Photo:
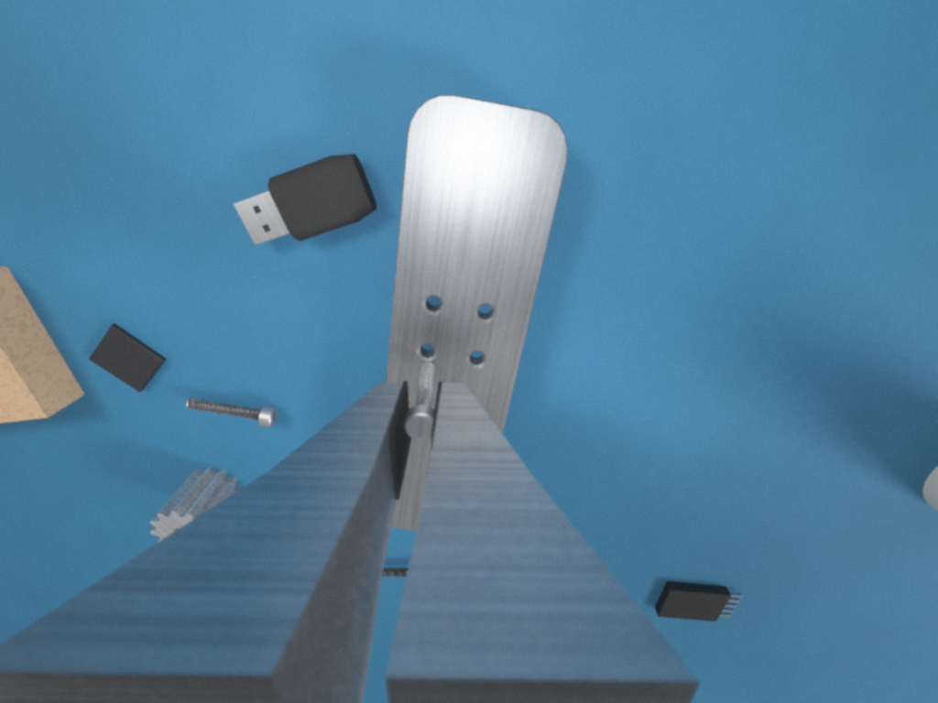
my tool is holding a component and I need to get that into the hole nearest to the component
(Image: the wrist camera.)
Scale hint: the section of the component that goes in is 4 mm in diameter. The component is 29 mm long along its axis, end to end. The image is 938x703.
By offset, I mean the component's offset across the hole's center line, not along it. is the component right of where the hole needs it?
yes

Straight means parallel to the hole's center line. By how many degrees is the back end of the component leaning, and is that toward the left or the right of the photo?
2°, toward the right.

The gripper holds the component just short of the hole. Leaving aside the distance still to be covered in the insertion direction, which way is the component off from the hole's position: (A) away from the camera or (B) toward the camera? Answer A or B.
A

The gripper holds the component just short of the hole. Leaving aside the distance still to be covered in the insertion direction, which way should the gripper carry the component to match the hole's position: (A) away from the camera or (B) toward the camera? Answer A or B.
B
